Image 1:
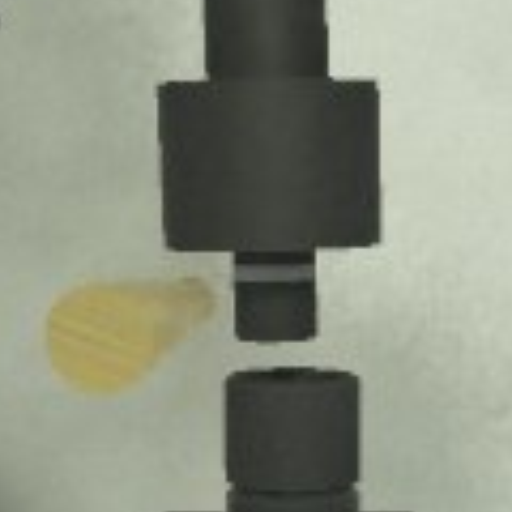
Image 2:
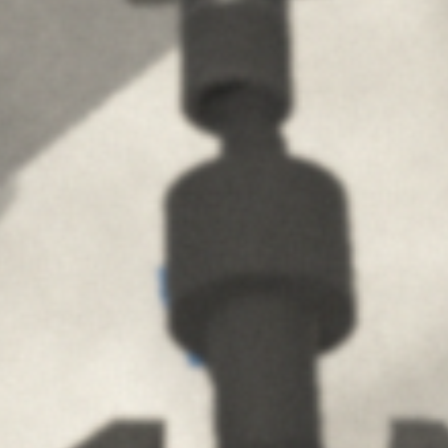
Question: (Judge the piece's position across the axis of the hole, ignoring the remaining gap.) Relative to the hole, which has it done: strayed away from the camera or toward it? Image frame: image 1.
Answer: away
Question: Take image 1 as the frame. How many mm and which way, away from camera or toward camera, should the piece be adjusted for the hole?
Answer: 1 mm toward the camera.
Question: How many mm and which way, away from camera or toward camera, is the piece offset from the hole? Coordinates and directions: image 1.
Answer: 1 mm away from the camera.
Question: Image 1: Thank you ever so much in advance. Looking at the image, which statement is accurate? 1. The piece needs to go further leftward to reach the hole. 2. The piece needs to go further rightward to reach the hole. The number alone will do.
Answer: 2
